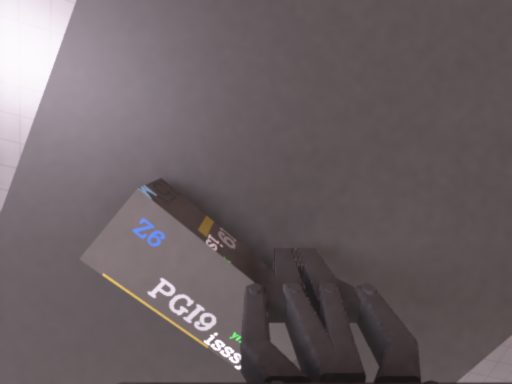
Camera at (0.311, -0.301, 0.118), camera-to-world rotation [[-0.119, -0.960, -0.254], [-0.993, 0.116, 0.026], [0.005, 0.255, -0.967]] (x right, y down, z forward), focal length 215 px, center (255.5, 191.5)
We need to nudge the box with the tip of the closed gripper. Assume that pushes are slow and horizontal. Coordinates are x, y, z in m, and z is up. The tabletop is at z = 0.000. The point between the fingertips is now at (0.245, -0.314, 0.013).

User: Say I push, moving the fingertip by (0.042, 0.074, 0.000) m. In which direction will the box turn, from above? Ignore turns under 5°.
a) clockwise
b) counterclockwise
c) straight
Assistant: b
